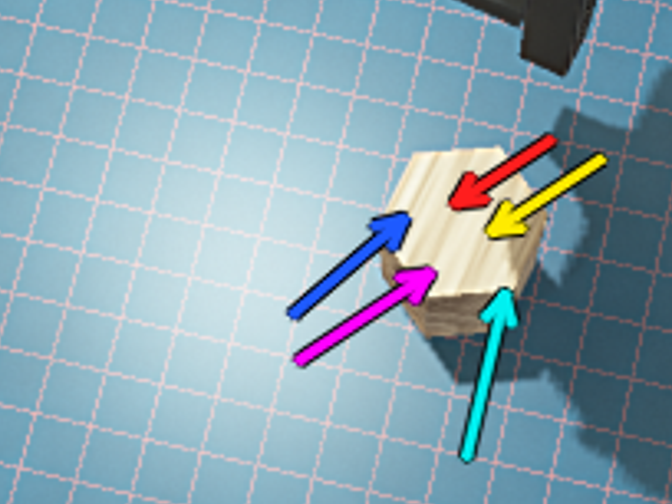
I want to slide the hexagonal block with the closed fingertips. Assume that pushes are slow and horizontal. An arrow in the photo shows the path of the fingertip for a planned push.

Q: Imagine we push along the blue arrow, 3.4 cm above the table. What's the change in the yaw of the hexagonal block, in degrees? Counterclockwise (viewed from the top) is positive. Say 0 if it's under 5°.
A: -23
